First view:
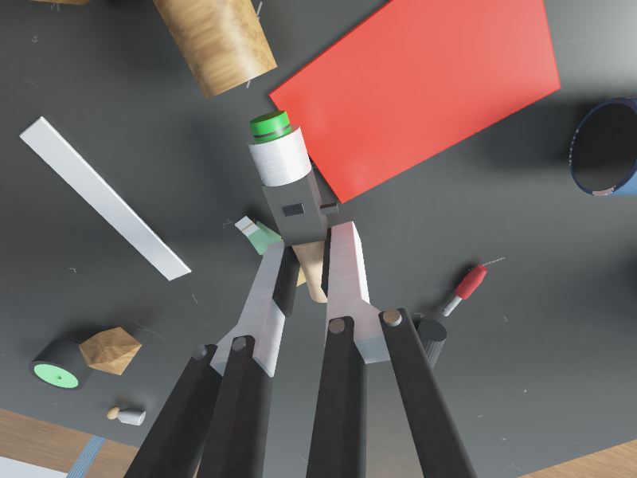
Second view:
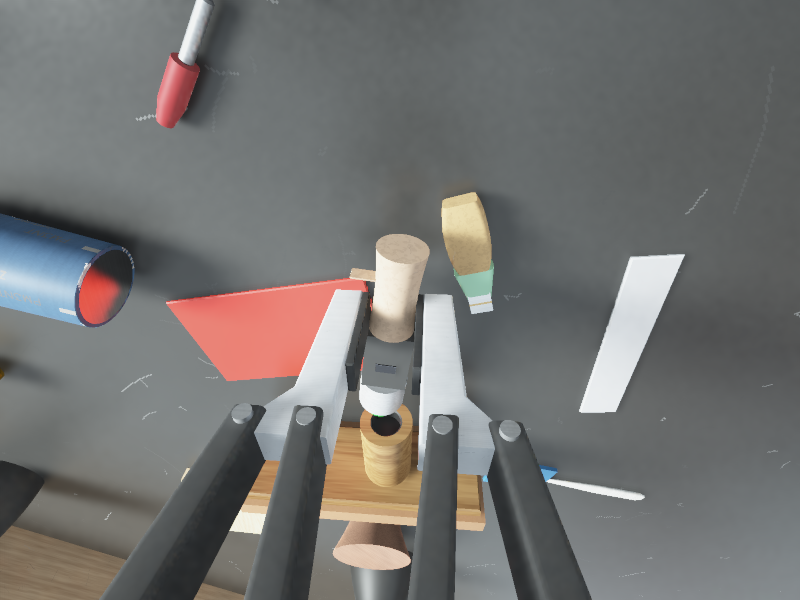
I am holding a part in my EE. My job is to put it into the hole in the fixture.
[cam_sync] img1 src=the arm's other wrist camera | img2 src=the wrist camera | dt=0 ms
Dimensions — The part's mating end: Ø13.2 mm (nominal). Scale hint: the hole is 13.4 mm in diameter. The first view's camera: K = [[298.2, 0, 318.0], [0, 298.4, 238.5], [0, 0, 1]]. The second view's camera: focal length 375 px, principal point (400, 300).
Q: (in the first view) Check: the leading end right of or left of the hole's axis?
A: Right

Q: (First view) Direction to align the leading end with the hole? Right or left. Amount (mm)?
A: 2.9 mm left

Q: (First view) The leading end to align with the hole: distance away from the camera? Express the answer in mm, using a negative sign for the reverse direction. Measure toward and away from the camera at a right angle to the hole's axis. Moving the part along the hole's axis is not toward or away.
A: -0.3

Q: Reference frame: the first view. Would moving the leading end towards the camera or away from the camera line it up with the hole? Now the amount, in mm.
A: 0.3 mm towards

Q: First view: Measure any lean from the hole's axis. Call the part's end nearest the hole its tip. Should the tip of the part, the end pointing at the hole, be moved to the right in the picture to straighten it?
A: No

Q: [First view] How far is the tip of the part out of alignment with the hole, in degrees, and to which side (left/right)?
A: 6 degrees, right

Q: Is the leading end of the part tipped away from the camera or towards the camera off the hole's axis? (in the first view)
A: Towards

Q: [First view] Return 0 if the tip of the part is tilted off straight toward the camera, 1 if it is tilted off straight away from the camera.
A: 0
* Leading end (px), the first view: (267, 116)
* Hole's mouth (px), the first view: (242, 83)
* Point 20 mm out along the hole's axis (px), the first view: (270, 143)
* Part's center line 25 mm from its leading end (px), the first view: (290, 183)
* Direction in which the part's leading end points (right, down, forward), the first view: [-0.26, -0.80, -0.54]
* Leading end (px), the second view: (380, 404)
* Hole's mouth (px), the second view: (386, 421)
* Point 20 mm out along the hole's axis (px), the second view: (385, 395)
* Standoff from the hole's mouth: 11.9 mm
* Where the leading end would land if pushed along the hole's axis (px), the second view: (380, 418)
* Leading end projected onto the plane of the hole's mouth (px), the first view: (250, 79)
